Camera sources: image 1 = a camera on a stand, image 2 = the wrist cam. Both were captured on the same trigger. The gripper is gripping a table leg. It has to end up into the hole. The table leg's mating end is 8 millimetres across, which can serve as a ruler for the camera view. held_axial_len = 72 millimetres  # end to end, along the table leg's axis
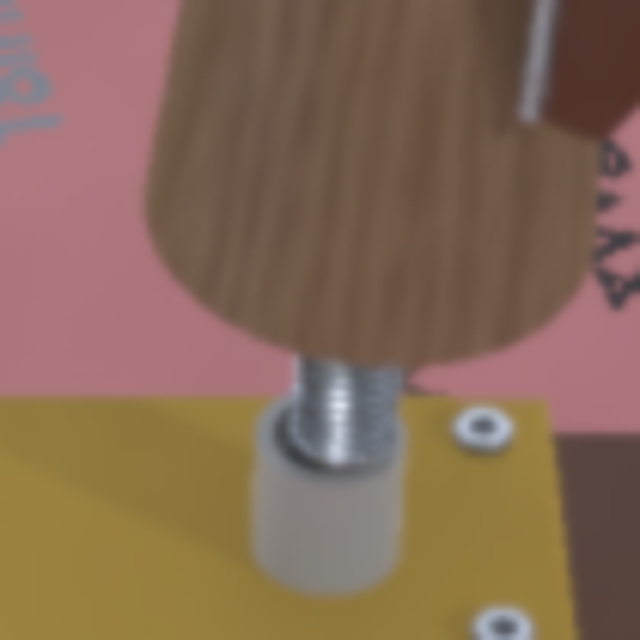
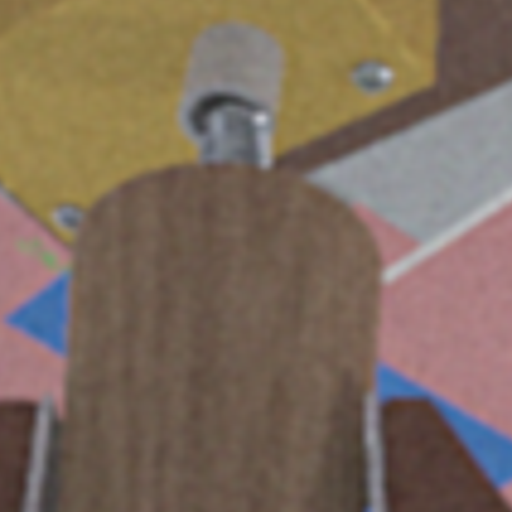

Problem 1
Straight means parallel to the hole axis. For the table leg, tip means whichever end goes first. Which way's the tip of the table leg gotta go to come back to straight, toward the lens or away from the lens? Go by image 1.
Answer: Toward

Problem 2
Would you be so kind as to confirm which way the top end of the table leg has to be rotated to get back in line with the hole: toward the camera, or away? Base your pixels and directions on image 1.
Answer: Away

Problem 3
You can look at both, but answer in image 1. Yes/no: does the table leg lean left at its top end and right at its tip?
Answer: no

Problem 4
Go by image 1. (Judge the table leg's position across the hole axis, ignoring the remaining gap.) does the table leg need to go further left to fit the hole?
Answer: yes

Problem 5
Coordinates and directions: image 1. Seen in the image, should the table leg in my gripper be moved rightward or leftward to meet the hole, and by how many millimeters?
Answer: Leftward, 0.8 mm

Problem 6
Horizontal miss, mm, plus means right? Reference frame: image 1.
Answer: 0.8 mm

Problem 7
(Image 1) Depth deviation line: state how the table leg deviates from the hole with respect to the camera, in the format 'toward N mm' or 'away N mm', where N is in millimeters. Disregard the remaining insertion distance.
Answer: toward 1.0 mm

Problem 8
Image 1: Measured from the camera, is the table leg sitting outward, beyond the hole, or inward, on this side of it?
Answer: Inward
